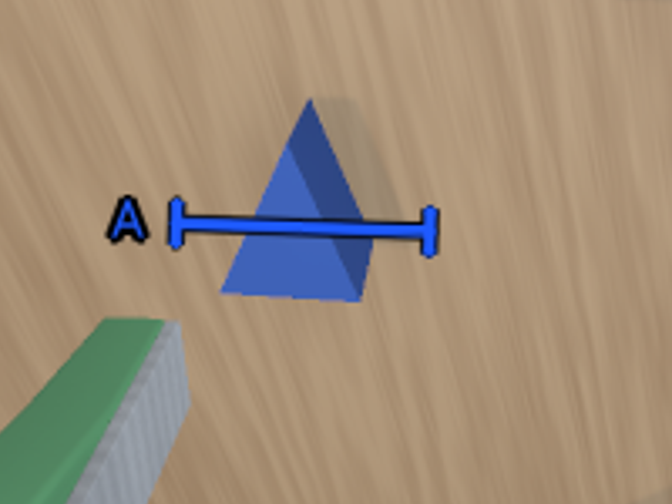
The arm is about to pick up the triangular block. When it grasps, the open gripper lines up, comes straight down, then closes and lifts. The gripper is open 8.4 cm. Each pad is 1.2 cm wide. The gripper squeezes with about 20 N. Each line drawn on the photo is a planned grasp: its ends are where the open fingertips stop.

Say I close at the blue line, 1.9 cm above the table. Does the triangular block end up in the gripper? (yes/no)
yes
